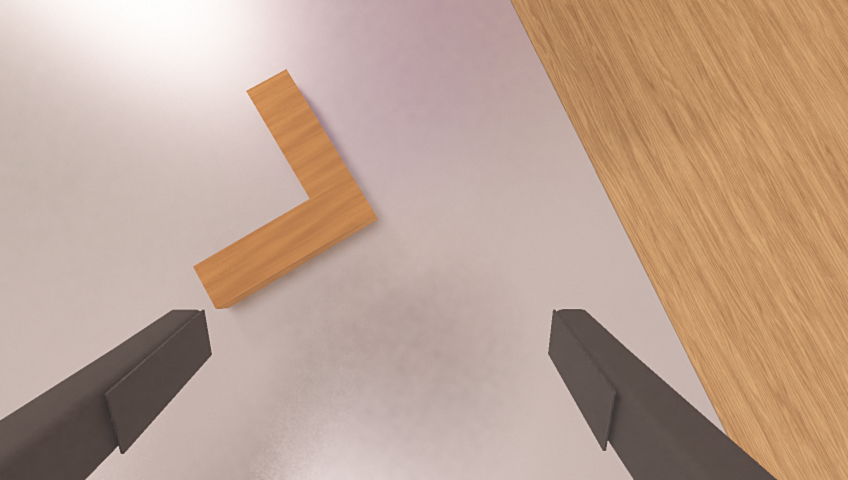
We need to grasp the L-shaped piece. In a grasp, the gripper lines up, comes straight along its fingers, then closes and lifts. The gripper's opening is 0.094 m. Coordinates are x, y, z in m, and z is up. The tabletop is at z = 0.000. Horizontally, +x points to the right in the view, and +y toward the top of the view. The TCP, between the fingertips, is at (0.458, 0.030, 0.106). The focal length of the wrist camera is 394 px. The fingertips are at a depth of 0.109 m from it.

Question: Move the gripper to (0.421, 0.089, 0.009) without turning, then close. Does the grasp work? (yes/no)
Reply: yes

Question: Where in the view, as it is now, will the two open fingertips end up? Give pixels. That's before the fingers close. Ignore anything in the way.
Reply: (244, 205) and (418, 206)

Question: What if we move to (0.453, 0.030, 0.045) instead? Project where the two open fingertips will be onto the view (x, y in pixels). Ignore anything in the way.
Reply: (273, 320) and (492, 320)

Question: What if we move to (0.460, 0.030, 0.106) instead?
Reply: (218, 332) and (559, 331)

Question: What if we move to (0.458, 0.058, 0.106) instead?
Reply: (216, 231) and (545, 232)

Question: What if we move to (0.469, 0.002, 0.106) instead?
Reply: (242, 443) and (596, 441)

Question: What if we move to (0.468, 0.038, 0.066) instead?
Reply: (293, 303) and (542, 303)

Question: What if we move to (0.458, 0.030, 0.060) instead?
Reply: (270, 322) and (511, 322)

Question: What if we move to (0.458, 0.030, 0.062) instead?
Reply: (268, 322) and (512, 322)
